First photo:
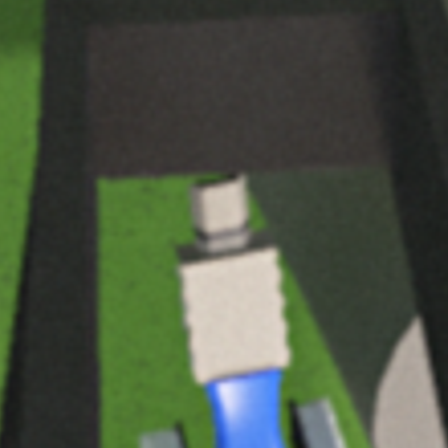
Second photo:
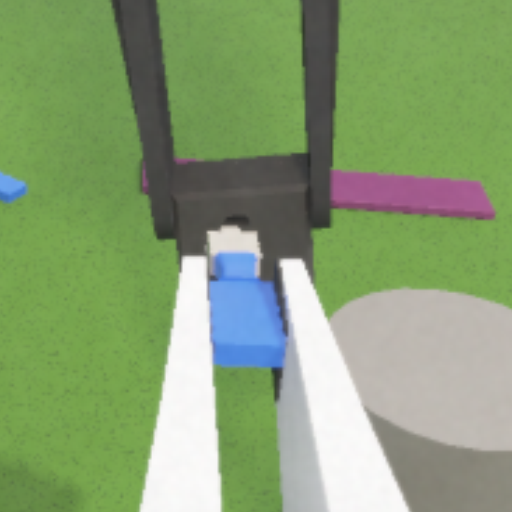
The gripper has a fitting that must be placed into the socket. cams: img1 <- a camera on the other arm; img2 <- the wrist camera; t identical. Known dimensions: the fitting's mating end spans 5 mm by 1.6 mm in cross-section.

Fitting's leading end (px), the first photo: (217, 182)
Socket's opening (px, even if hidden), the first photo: (230, 142)
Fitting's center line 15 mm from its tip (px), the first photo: (234, 330)
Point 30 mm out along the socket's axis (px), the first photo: (238, 412)
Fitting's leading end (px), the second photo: (229, 231)
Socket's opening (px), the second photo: (236, 220)
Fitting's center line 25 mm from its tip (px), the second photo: (237, 279)
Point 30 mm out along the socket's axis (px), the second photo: (235, 298)
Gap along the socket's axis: 4.1 mm
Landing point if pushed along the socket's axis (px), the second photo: (229, 221)
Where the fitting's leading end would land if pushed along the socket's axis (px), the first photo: (216, 143)

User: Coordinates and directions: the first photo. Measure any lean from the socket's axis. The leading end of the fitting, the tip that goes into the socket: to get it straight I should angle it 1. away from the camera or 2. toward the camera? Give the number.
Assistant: 2

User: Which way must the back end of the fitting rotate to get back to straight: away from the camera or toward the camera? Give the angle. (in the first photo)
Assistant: Away from the camera, 7°

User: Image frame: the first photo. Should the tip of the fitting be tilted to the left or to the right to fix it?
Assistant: The tip should be tilted to the right.

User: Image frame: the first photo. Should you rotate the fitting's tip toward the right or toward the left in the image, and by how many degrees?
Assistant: Toward the right, 4°

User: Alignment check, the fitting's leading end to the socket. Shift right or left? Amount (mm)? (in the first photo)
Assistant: Right, 1.3 mm

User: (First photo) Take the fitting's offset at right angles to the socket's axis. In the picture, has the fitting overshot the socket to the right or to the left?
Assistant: It has overshot to the left.

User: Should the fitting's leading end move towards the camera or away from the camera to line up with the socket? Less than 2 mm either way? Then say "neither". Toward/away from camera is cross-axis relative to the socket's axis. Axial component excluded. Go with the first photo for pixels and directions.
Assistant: neither

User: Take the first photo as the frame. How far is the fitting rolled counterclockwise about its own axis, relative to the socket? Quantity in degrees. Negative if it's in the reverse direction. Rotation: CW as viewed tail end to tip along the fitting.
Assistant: -8

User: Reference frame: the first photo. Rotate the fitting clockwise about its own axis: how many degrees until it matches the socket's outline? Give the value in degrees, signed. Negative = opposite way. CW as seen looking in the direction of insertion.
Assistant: -8

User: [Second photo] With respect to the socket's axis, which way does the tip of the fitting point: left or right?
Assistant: Left

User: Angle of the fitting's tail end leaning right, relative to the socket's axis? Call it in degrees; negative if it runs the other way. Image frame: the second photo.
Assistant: 3
